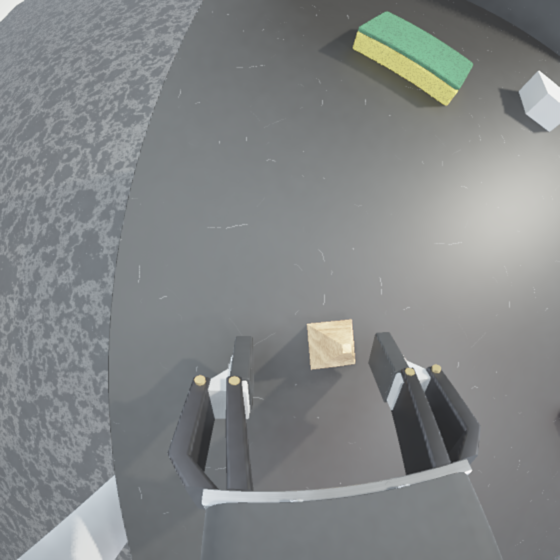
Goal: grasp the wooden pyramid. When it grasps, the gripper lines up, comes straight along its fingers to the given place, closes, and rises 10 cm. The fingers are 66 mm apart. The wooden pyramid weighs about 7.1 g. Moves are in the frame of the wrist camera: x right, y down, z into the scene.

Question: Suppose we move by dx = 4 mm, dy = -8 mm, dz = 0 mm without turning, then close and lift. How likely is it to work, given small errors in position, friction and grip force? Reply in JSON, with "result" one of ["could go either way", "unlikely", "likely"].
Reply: {"result": "likely"}

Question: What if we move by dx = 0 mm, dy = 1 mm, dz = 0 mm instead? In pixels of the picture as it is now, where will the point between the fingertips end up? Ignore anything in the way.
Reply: (314, 353)

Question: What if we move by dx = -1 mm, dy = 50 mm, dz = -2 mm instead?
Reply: (309, 432)

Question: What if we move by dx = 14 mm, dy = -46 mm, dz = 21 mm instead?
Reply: (333, 268)

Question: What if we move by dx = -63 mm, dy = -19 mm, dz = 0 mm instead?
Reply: (199, 315)

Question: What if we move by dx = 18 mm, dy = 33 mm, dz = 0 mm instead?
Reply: (343, 404)

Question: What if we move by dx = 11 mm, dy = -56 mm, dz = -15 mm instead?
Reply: (340, 246)
